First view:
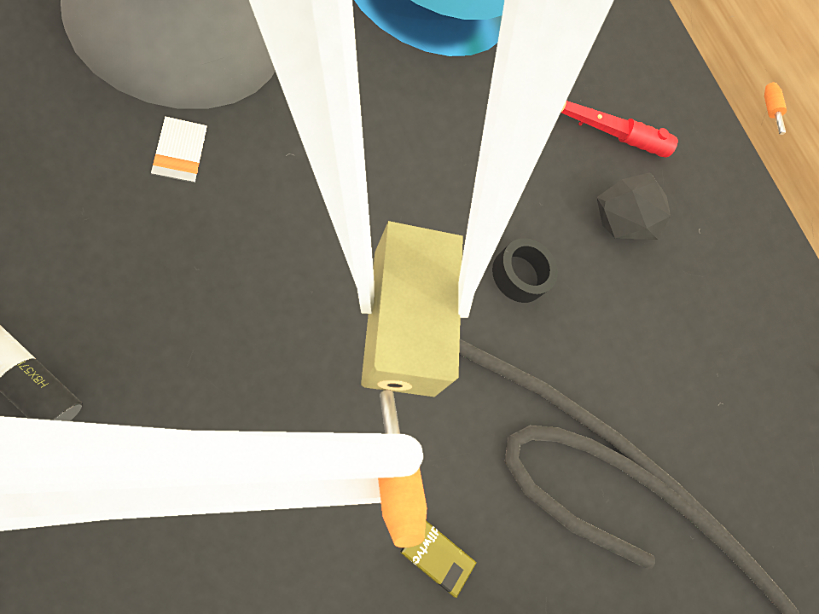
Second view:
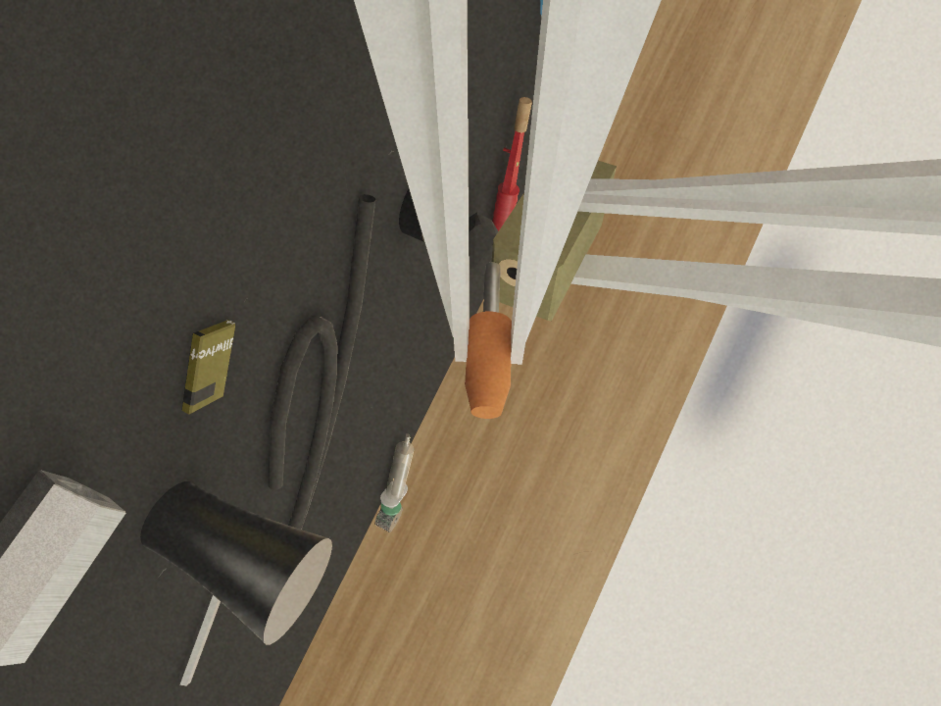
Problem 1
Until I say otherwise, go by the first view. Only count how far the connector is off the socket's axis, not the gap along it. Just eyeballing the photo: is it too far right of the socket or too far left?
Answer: It's too far left.

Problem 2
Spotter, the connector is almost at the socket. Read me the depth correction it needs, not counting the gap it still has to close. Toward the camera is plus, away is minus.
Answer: +5.6 mm

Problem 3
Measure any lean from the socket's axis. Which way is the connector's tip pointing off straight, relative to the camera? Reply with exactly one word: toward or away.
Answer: away

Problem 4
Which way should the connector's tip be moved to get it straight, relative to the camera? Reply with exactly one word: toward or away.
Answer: toward

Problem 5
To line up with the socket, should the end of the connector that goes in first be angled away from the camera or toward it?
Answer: toward

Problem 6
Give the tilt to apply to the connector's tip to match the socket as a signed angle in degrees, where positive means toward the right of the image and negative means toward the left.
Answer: +11°
